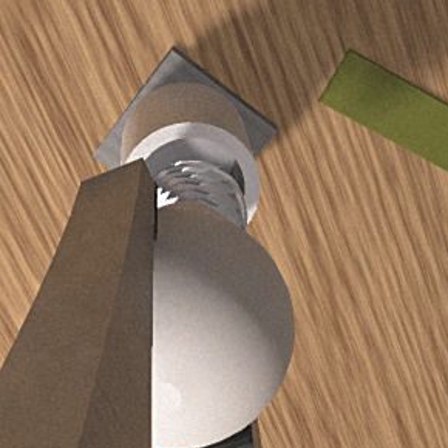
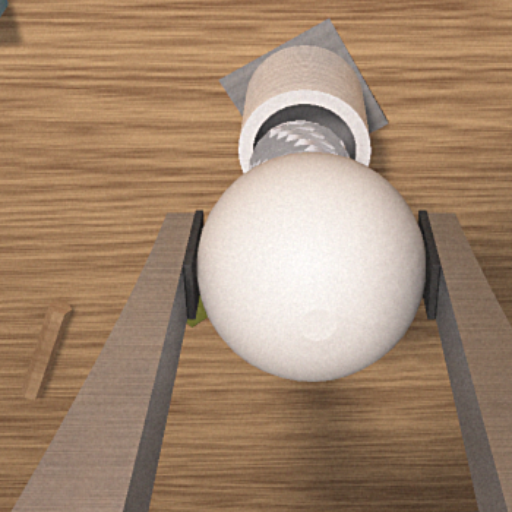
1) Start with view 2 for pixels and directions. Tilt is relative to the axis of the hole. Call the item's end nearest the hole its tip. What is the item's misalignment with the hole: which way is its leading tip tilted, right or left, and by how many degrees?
Left, 3 degrees
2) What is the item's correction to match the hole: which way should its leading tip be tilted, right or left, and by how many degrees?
Right, 3 degrees
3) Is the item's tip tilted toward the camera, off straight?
No.
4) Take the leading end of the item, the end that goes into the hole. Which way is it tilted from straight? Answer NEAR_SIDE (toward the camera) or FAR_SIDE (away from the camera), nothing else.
FAR_SIDE
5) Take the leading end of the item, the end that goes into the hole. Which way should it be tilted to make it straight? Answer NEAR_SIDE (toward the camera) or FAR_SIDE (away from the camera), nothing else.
NEAR_SIDE
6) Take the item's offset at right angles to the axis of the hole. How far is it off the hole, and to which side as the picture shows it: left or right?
1.3 mm to the left
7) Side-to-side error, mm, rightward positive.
-1.3 mm
